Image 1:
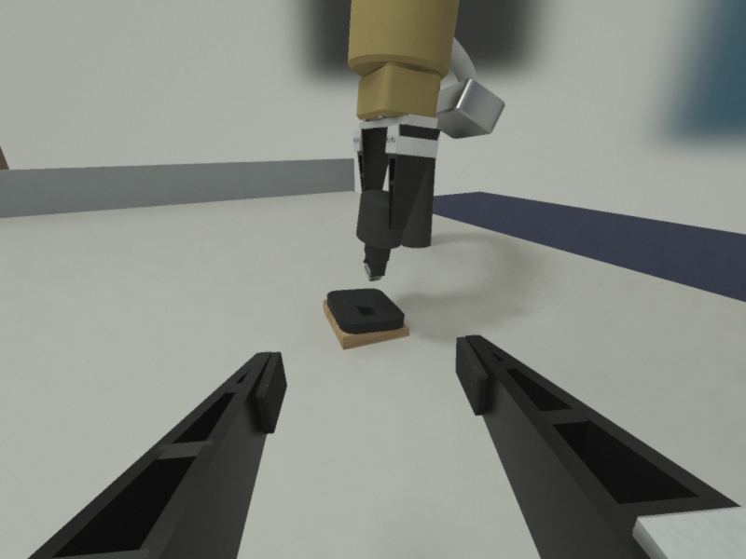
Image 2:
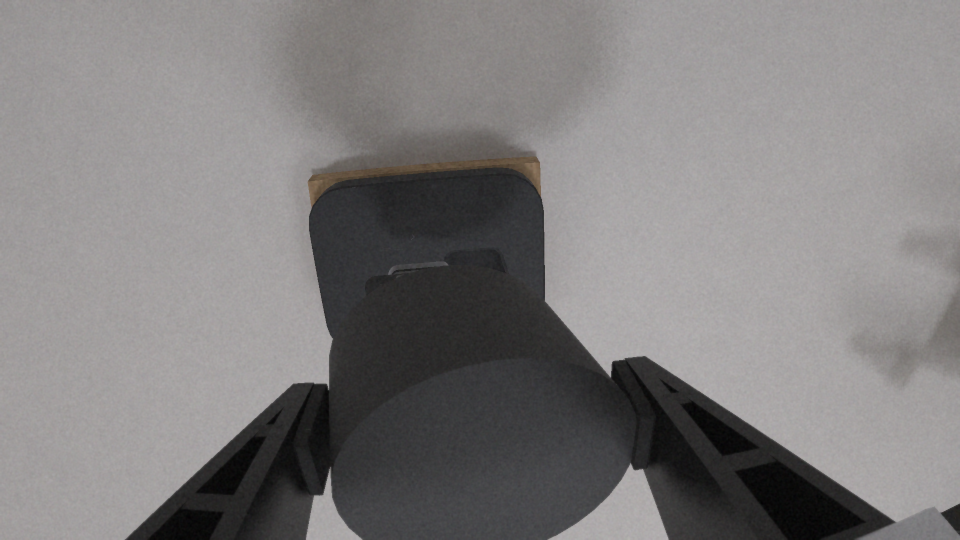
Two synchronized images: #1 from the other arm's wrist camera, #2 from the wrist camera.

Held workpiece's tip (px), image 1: x=372, y=276
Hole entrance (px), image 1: x=367, y=310
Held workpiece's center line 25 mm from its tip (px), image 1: x=377, y=251
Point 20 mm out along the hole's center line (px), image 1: x=369, y=288
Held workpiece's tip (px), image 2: x=418, y=283
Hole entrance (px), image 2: x=474, y=272
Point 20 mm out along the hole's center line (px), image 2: x=478, y=300
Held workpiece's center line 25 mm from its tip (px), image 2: x=435, y=328
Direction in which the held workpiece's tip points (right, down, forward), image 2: [-0.24, -0.36, 0.90]
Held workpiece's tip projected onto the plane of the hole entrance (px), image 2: x=422, y=249
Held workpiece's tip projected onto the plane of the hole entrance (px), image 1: x=370, y=302
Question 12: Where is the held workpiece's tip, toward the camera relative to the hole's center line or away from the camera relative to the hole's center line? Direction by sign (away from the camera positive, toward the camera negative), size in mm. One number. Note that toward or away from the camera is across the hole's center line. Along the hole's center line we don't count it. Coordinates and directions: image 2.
-7.7
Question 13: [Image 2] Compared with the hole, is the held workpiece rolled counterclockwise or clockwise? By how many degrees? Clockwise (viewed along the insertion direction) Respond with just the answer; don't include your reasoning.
Clockwise, 4 degrees
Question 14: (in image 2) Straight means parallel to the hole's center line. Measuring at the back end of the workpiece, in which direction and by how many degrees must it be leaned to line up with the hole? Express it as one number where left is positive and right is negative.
+11°
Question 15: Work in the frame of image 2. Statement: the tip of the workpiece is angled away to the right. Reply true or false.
false
